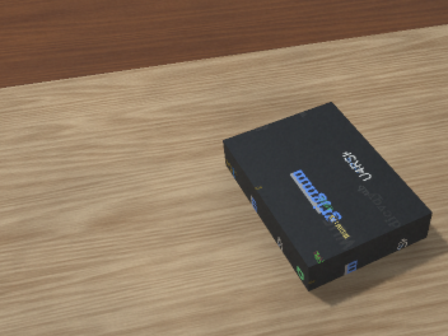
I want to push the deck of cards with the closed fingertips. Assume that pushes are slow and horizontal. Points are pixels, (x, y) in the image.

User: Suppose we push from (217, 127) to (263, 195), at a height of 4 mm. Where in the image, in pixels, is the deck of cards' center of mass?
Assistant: (321, 187)

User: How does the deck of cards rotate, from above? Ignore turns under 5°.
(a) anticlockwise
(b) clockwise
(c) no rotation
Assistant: a
